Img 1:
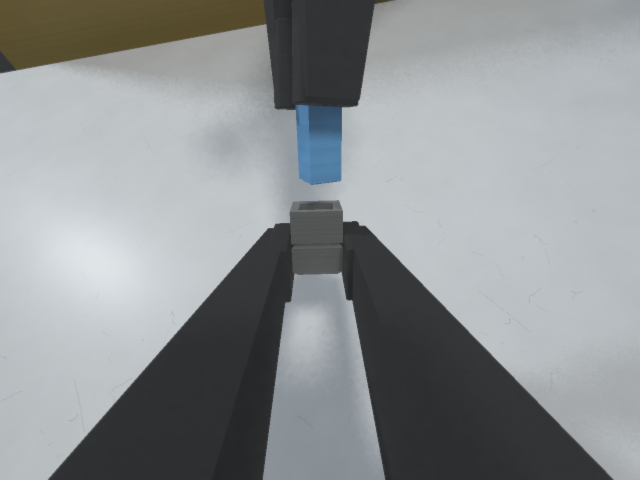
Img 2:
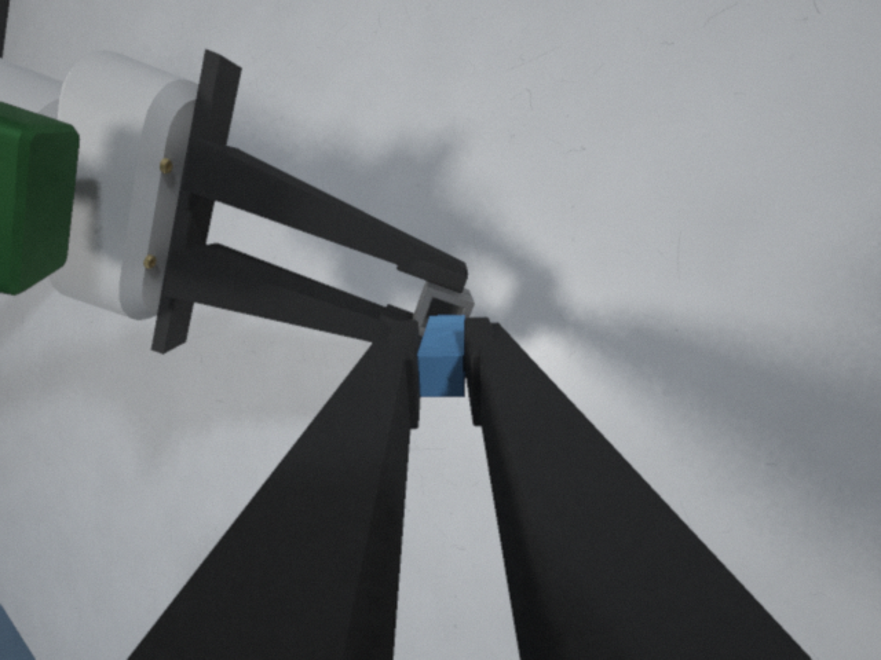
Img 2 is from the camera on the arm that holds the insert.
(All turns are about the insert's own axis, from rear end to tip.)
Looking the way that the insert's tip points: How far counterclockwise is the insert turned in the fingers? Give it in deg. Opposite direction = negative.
0.0
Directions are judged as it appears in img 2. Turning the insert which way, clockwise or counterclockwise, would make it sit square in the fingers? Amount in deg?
0.0°
